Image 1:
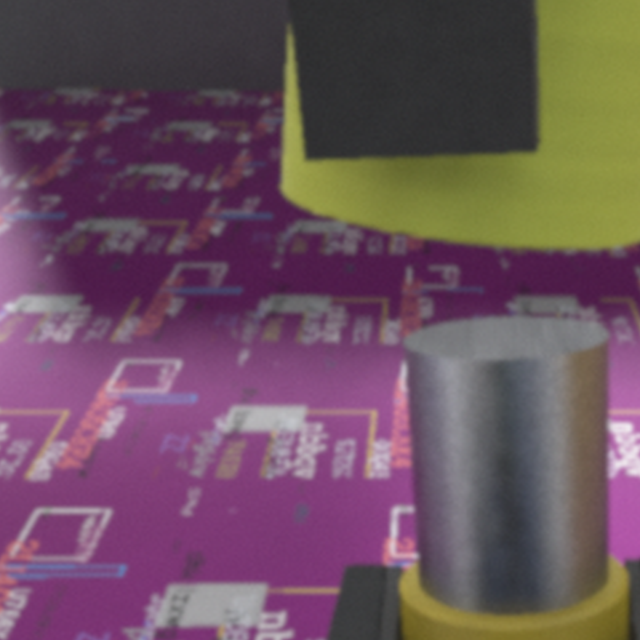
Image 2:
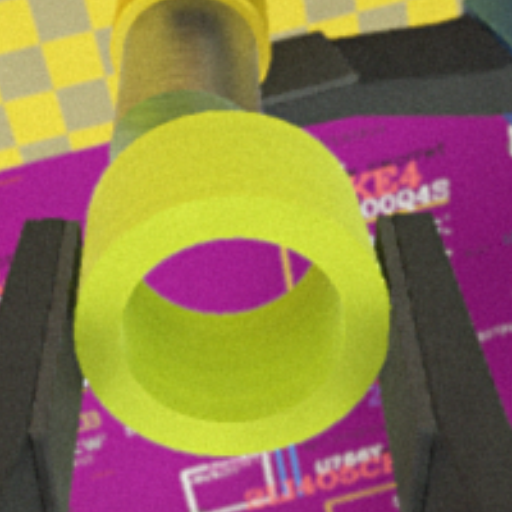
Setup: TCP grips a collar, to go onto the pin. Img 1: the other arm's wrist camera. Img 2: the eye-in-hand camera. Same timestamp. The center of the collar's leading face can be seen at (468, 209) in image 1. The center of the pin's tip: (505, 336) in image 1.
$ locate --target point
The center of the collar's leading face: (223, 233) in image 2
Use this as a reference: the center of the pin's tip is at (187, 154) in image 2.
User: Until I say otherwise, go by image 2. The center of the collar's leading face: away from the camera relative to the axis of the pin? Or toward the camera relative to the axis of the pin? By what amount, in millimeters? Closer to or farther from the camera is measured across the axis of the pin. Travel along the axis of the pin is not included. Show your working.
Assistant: Image 2: leading end at (223, 233), pin at (187, 154)
Image 1: leading end at (468, 209), pin at (505, 336)
Let g be the gap along the axis, d the offset away from image 2's camera, and s the offset to the right in image 2
s ≈ 4.8 mm
In image 2 it looks 9.6 mm out along the axis: 0.59 g + 0.8 d - 0.02 s = 9.6
In image 1 it looks 11.8 mm out along the axis: 0.98 g + 0.03 d - 0.2 s = 11.8
Solving: g = 12.9 mm, d = 2.6 mm
Answer: away, 2.6 mm

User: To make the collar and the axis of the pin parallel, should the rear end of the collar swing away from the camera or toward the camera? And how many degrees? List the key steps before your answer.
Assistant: Leading end at (223, 233)
20 mm back along its center line: (233, 331)
If it were straight, that would be at (225, 354)
The difference has a component of 20.9 px toward the camera
At about 6.54 px/mm, that's 20.9 / 6.54 = 3.2 mm
Its rear end leans asin(3.2 / 20) = 9° that way, so its leading end points away from the camera
Answer: away, 9°
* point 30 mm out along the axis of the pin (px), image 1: (495, 10)
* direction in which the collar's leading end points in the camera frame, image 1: [-0.11, 0.92, 0.38]
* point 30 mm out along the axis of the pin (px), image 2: (181, 317)
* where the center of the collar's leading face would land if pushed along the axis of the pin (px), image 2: (222, 170)
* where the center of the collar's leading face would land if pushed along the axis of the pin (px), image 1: (473, 347)

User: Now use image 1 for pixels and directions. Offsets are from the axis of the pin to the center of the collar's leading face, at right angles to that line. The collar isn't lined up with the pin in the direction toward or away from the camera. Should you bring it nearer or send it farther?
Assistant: Farther

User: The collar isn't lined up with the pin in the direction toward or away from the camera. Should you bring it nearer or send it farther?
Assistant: Farther
